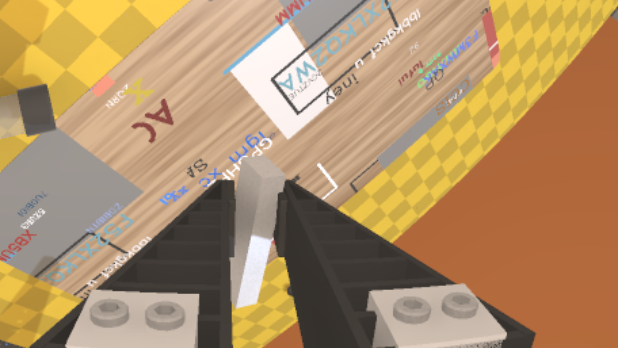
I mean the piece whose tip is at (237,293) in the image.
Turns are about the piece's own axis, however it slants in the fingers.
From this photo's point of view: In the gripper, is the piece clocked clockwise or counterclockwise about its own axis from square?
counterclockwise
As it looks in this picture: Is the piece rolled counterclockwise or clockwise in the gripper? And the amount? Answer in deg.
counterclockwise, 26°
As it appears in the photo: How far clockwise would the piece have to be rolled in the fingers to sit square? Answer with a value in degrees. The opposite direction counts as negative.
+26
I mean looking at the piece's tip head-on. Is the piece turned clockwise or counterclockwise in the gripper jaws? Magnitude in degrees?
clockwise, 26°
